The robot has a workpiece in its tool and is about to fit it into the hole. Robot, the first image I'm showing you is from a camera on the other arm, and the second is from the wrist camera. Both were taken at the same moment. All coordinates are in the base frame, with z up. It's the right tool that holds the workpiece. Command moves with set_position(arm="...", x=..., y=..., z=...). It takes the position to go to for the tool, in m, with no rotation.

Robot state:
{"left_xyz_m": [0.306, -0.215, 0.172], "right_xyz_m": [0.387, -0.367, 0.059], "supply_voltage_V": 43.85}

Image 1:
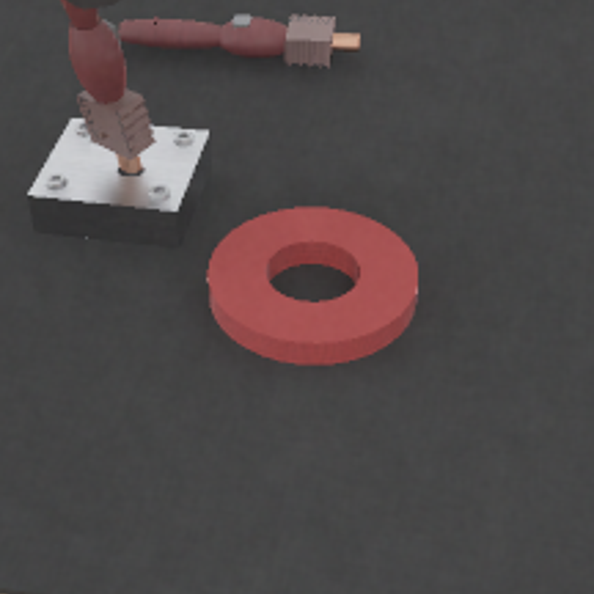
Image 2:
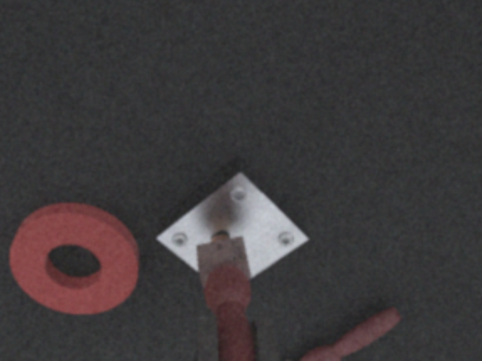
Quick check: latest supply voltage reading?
43.85 V
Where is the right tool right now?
[0.387, -0.367, 0.059]
